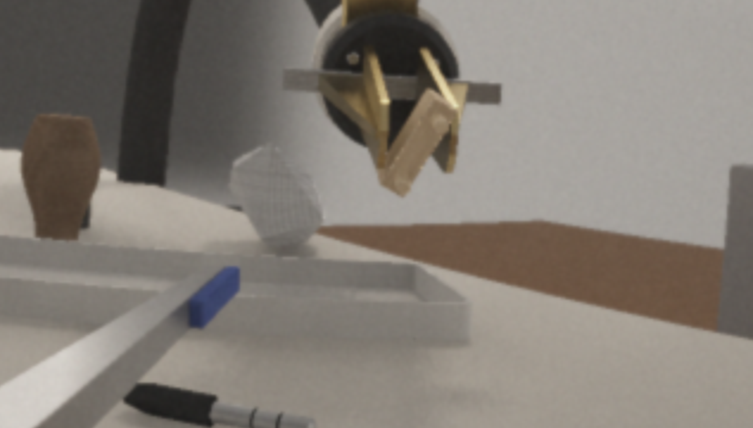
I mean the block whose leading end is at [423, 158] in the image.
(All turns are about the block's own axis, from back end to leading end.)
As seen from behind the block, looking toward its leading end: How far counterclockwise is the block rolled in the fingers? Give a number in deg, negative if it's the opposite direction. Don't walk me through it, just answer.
27
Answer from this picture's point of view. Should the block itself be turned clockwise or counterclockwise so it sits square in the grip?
Counterclockwise
